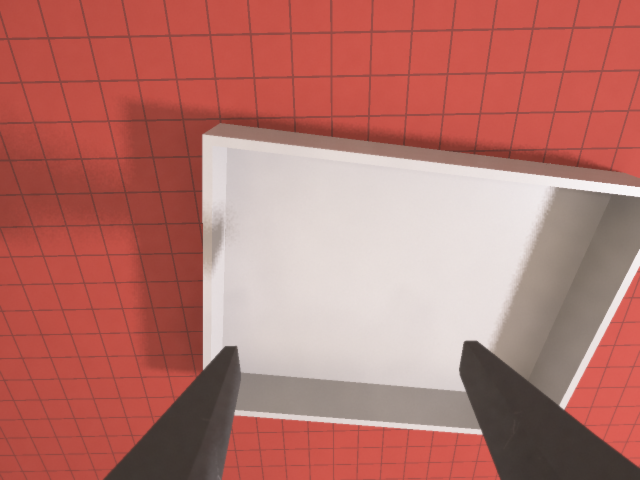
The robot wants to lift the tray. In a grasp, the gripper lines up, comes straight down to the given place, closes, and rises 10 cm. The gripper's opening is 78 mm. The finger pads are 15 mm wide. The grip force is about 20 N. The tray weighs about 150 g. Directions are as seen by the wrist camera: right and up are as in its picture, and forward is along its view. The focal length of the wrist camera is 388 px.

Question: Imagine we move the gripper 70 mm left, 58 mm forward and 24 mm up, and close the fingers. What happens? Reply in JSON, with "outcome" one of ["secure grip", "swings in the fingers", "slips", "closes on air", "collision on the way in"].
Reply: {"outcome": "secure grip"}

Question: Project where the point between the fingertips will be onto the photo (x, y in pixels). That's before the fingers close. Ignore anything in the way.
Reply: (201, 275)

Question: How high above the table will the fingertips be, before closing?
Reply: 18 mm
